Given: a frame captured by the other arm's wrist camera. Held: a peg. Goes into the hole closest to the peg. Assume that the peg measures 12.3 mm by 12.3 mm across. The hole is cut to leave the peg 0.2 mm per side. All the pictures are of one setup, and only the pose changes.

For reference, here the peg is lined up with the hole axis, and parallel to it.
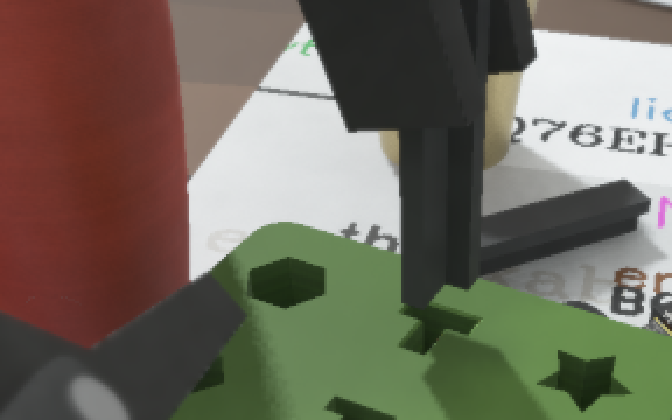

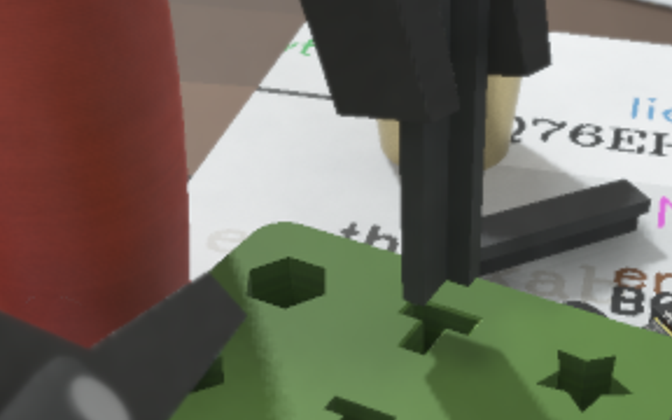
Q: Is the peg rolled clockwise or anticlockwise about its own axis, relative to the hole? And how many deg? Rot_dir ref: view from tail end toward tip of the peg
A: 0°

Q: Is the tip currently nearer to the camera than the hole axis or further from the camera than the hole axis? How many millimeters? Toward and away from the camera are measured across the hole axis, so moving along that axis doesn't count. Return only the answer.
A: Further, 0.2 mm

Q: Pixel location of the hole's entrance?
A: (429, 328)

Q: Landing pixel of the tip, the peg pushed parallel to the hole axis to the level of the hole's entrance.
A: (430, 327)

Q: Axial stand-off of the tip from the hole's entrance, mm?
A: 8.8 mm

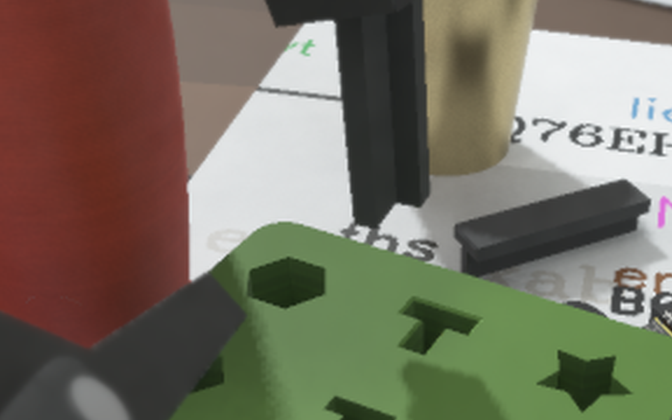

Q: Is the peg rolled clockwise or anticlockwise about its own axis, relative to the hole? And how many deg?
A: Anticlockwise, 6°

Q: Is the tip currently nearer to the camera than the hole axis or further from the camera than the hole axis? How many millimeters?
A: Further, 3.8 mm

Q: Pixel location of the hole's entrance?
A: (429, 328)

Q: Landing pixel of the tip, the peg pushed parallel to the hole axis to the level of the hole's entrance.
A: (384, 315)

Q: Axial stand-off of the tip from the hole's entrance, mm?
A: 21.2 mm

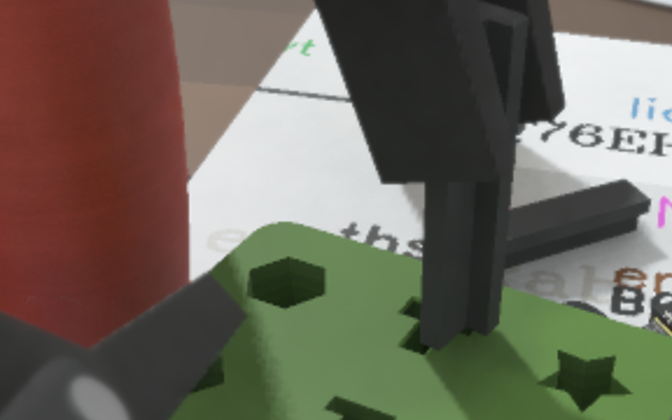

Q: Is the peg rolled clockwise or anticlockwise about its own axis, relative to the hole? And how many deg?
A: Clockwise, 7°

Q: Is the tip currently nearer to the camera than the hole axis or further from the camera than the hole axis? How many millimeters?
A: Nearer, 1.7 mm

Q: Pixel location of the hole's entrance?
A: (429, 328)

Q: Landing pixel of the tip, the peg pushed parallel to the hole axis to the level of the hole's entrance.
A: (449, 334)

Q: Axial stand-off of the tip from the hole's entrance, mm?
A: 0.7 mm

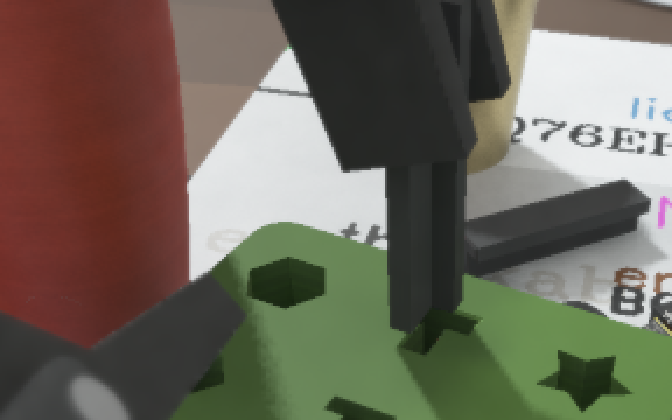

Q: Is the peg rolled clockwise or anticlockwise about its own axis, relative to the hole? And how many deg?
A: Anticlockwise, 3°

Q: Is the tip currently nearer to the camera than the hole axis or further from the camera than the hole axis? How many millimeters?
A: Further, 1.6 mm

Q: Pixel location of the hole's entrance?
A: (429, 328)

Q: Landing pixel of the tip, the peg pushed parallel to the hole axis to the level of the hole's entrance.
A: (416, 322)

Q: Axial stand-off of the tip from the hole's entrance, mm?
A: 2.0 mm

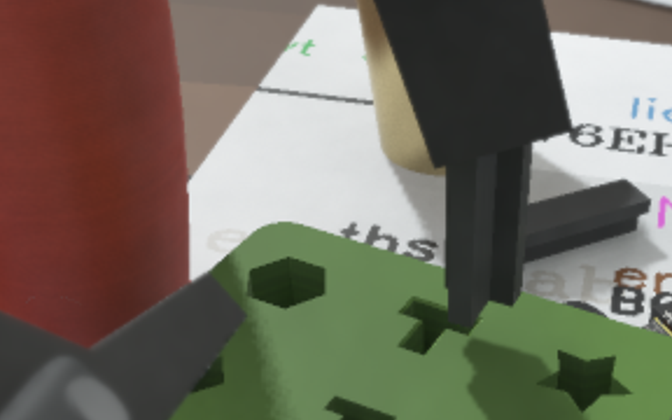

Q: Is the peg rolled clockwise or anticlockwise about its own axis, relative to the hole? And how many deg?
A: Anticlockwise, 3°

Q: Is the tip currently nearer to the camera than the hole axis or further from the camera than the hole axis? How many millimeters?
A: Nearer, 3.1 mm

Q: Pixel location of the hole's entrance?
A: (429, 328)

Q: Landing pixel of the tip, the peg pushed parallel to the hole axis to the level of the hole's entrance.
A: (472, 340)

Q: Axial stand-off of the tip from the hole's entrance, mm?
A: 7.2 mm

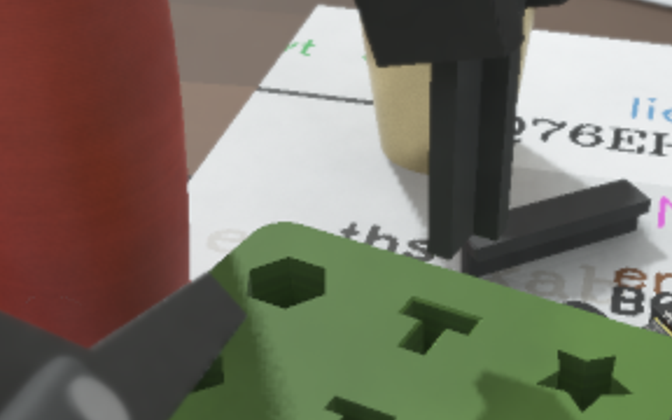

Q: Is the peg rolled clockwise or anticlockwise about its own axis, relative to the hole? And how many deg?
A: 0°

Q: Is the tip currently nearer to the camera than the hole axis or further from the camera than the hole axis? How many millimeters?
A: Nearer, 1.0 mm

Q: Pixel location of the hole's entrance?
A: (429, 328)

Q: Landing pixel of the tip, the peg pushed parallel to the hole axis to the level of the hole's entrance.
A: (454, 332)

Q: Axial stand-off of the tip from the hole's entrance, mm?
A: 18.9 mm
